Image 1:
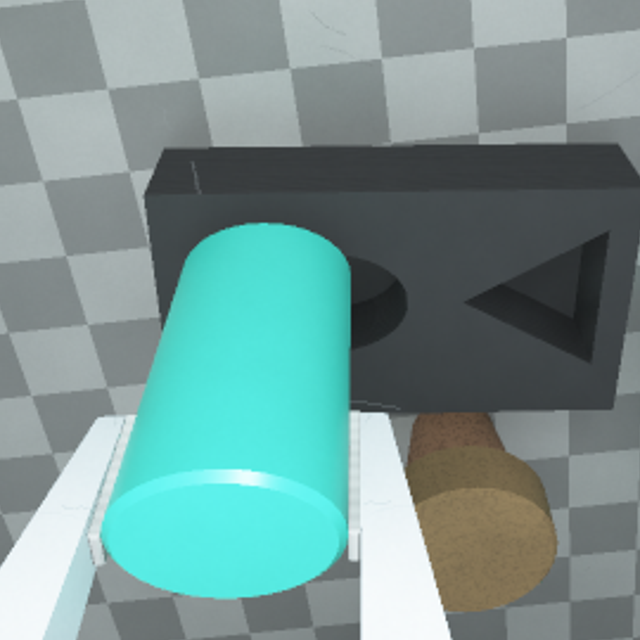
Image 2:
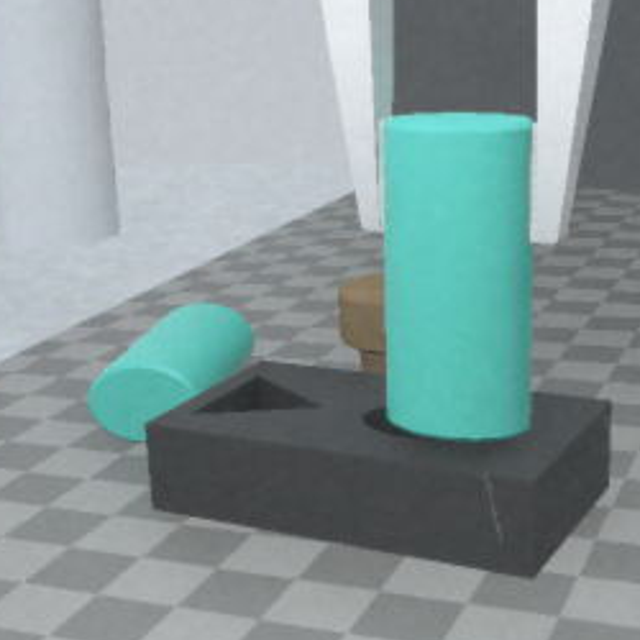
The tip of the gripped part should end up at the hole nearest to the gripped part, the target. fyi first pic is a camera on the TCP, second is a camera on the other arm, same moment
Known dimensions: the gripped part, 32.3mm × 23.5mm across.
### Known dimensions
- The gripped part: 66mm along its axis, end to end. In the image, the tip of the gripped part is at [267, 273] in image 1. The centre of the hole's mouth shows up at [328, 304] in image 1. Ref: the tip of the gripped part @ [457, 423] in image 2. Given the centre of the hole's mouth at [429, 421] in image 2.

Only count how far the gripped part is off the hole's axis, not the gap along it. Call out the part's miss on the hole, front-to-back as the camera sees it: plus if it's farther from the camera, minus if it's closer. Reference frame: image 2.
-14.1 mm
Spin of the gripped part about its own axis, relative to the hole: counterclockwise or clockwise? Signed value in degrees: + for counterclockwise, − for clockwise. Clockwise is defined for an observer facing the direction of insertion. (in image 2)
0.0
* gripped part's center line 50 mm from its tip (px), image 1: [238, 456]
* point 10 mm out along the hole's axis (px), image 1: [327, 333]
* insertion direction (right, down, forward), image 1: [-0.03, -0.47, 0.88]
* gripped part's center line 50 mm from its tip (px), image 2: [458, 196]
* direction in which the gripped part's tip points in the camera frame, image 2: [0.03, 0.95, 0.31]
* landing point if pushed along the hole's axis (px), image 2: [458, 442]
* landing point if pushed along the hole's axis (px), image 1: [269, 262]
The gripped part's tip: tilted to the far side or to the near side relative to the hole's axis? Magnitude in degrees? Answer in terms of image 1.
near side, 0.6°
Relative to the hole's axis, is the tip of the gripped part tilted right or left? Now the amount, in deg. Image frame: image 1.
right, 0.5°
